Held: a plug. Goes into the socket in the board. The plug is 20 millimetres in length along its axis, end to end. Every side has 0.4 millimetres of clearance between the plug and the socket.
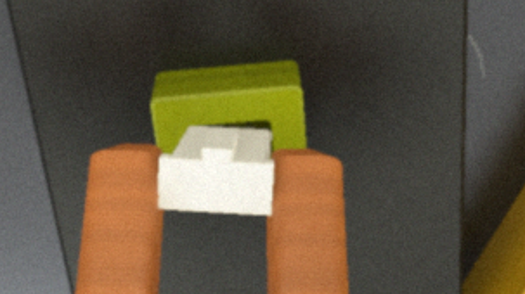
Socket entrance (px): (231, 141)
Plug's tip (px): (229, 146)
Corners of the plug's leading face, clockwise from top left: (188, 125), (271, 129), (269, 168), (187, 163)
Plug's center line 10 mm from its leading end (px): (222, 164)
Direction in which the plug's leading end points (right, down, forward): [0.05, -0.19, 0.98]
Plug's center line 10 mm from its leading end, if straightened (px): (228, 186)
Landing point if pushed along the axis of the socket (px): (229, 123)
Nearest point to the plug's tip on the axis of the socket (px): (231, 165)
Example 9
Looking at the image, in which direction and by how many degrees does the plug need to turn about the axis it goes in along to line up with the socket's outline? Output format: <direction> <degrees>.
counterclockwise 8
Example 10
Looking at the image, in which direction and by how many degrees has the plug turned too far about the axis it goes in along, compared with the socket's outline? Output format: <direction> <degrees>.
clockwise 8
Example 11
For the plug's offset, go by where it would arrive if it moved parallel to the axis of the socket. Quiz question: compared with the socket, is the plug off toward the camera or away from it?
Toward it
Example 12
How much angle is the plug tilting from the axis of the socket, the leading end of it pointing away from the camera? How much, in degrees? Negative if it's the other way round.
+16
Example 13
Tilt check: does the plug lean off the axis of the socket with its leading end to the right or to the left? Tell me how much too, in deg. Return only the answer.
4° right
